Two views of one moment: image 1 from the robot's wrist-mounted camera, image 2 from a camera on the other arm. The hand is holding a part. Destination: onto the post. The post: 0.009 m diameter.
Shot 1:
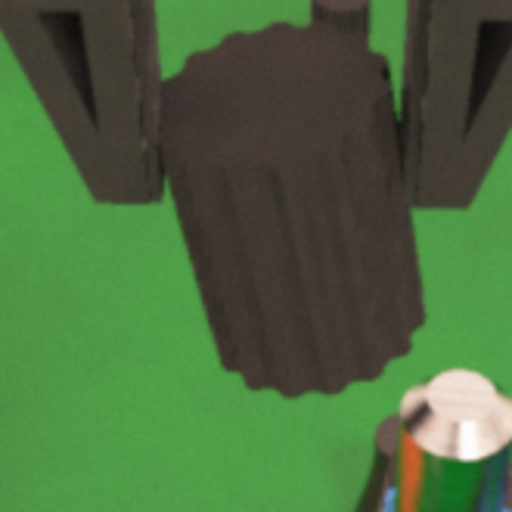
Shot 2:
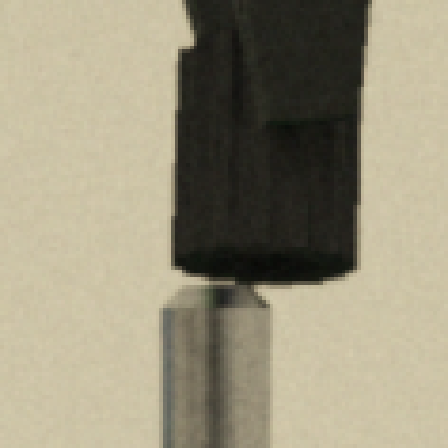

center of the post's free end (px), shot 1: [461, 396]
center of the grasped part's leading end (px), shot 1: [319, 323]
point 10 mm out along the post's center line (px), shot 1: [473, 288]
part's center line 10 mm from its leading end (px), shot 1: [293, 206]
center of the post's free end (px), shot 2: [216, 284]
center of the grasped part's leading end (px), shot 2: [263, 266]
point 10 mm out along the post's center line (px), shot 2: [216, 158]
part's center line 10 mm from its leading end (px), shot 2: [267, 154]
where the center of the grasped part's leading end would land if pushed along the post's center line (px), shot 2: [263, 287]
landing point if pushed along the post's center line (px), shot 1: [319, 341]

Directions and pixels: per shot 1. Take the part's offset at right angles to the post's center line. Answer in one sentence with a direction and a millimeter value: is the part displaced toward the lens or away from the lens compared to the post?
It is displaced 5 mm away from the lens.

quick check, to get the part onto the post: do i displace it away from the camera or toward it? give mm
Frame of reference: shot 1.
toward the camera, 5 mm

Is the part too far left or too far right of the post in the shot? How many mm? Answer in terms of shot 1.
Left, 11 mm

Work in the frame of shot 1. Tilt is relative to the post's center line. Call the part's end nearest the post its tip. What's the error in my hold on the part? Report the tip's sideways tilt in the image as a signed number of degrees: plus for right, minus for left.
11.2°

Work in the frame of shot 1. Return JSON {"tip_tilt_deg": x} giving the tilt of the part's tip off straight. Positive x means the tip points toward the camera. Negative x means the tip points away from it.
{"tip_tilt_deg": 2.5}

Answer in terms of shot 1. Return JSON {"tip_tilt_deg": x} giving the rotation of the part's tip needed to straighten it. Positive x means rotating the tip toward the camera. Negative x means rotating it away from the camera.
{"tip_tilt_deg": -2.5}
